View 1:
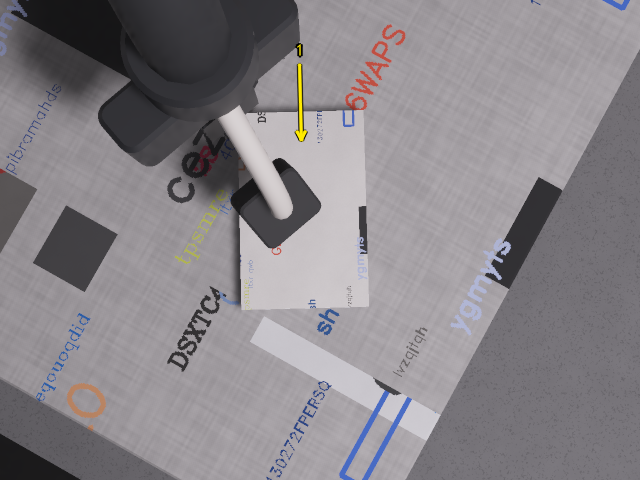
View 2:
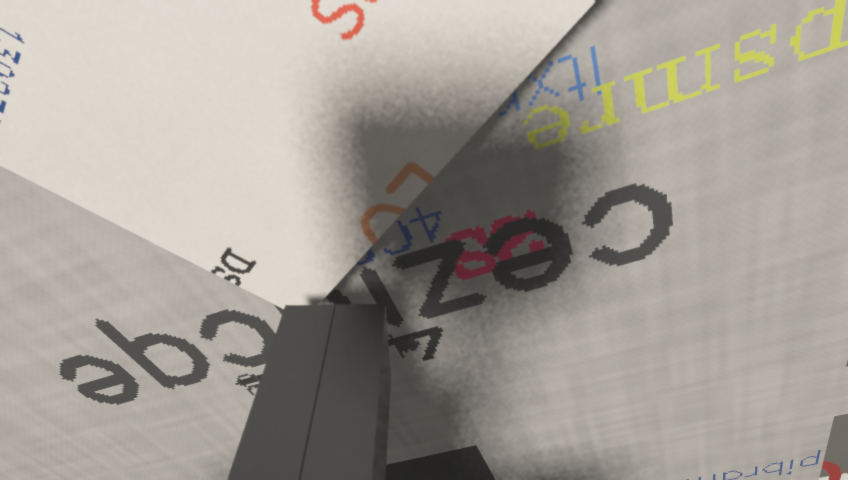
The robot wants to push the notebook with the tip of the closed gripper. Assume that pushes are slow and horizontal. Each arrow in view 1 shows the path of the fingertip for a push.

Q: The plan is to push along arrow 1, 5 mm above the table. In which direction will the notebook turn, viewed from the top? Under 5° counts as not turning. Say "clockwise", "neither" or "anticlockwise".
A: neither
